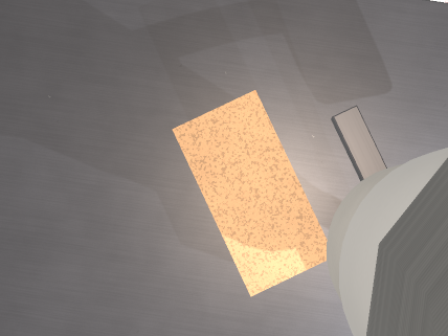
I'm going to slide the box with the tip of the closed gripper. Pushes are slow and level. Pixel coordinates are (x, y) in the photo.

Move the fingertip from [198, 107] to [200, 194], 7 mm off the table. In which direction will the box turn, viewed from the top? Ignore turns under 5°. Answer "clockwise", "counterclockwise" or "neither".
counterclockwise
